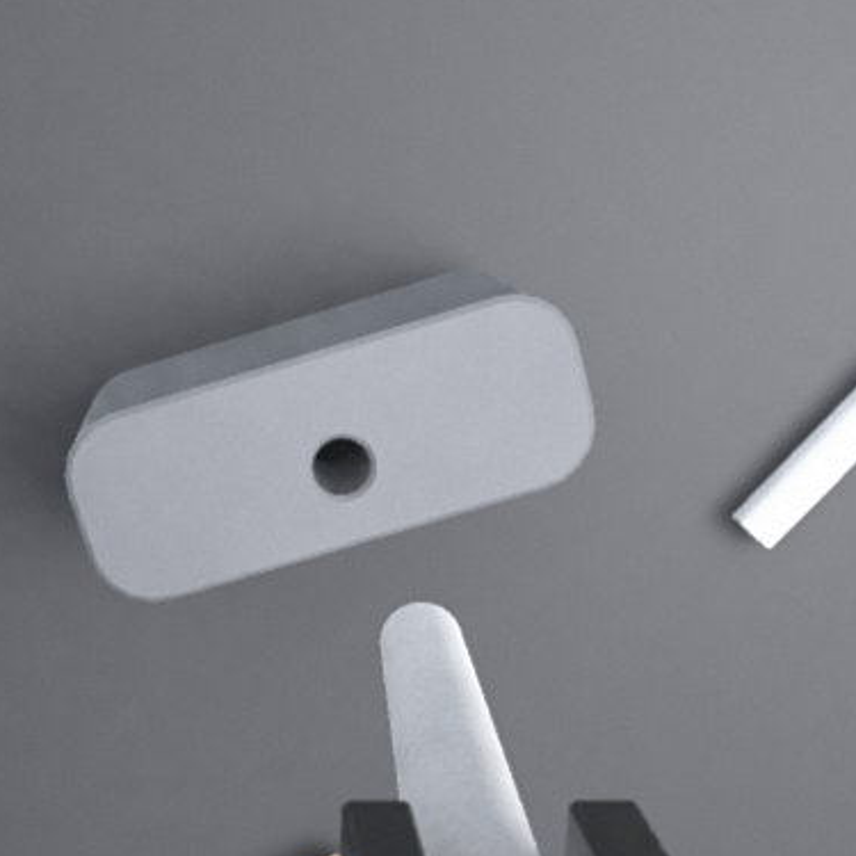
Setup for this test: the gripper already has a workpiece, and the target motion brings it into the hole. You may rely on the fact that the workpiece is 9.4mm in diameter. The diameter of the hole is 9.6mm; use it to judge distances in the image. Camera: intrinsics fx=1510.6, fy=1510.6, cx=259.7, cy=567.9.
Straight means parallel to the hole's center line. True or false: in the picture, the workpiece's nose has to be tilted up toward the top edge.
True
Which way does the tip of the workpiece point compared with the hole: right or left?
Right
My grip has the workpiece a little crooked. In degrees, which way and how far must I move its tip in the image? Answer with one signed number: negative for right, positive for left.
4.2°
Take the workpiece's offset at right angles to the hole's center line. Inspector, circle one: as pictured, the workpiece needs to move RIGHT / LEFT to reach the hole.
Left
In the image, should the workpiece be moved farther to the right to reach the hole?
No
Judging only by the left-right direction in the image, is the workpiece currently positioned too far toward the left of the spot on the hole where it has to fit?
No
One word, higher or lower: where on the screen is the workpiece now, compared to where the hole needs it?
lower
